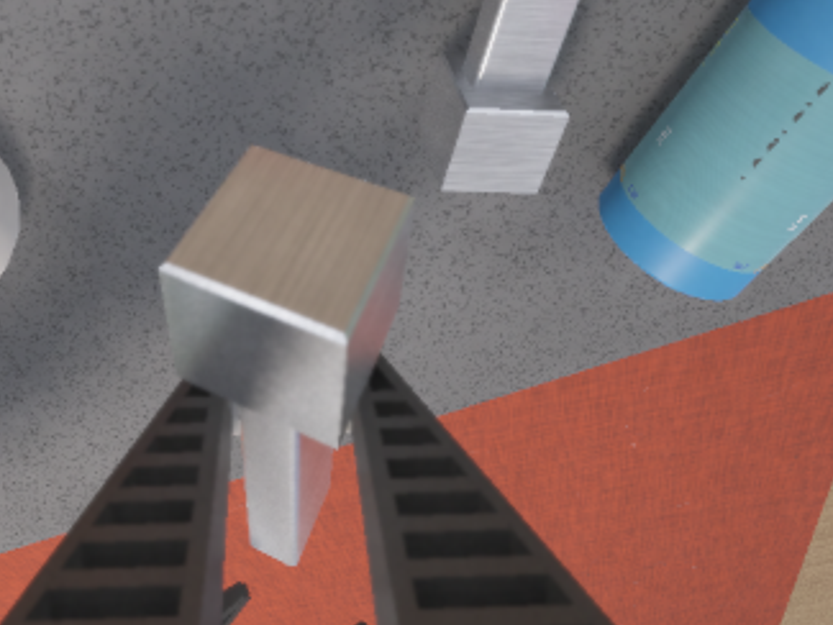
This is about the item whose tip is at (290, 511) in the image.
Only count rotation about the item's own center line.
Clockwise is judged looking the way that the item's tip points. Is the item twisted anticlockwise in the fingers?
no
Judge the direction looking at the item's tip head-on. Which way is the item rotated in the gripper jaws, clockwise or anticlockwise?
anticlockwise
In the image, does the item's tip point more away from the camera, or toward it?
away
